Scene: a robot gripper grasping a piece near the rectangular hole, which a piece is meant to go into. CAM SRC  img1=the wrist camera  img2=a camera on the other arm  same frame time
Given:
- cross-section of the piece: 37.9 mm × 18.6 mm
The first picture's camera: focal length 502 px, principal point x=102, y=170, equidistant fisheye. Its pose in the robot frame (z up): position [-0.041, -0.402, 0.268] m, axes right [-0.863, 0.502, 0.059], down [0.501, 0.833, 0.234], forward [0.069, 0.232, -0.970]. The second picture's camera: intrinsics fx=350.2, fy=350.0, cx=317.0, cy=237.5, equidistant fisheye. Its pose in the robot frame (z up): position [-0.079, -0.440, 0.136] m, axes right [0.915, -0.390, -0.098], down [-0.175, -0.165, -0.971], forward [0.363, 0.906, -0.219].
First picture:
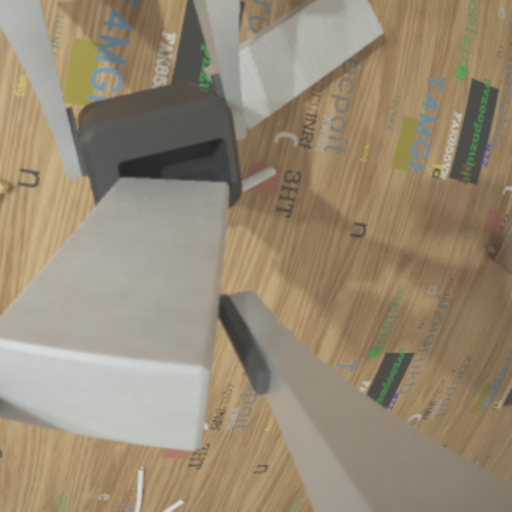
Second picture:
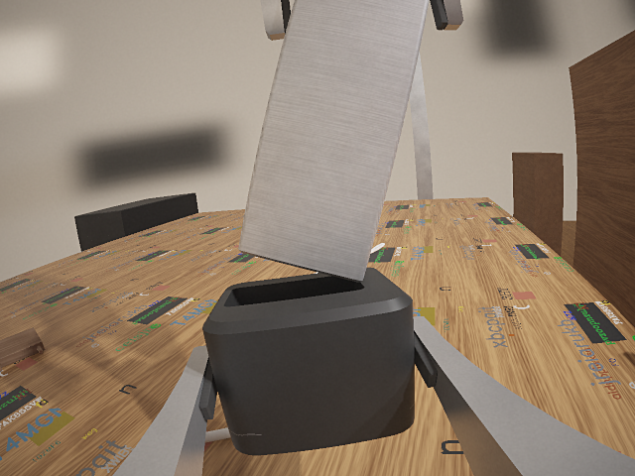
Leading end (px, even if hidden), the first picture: x=173, y=205
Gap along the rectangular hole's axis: 7 mm
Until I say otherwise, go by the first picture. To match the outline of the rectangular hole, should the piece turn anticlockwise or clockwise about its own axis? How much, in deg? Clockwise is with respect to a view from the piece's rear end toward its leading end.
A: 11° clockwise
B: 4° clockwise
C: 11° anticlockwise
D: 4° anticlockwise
C
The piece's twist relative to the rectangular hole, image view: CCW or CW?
CW
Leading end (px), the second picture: x=302, y=259
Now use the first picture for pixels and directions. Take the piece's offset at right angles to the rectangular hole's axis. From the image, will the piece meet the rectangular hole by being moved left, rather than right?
No
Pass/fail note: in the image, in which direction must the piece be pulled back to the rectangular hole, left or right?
Right
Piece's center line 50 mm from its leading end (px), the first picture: x=147, y=267
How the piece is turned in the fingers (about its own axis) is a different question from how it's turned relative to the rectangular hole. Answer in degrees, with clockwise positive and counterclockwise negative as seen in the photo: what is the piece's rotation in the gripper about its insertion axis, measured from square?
+6°
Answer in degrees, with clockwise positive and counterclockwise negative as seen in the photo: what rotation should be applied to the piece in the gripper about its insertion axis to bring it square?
-6°
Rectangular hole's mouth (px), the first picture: x=176, y=176
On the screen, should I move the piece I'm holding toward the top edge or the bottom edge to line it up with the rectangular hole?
top
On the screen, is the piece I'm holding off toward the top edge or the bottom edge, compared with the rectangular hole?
bottom
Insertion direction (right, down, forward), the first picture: [-0.09, -0.32, 0.94]
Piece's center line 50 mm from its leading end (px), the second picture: x=339, y=100
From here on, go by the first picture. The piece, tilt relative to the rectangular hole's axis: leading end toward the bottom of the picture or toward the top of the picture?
Down
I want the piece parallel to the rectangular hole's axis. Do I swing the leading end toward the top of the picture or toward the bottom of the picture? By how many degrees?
Up, 3°
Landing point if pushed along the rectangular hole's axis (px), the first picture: x=168, y=197
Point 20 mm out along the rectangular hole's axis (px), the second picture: x=284, y=222
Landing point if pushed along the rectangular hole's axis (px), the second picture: x=305, y=281
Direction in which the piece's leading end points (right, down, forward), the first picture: [0.26, -0.25, 0.93]
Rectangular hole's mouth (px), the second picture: x=293, y=289
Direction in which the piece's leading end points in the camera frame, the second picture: [-0.22, 0.95, 0.23]
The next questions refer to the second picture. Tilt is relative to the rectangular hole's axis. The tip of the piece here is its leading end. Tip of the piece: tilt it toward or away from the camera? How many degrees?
Toward, 8°
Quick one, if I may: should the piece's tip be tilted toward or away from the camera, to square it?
Toward
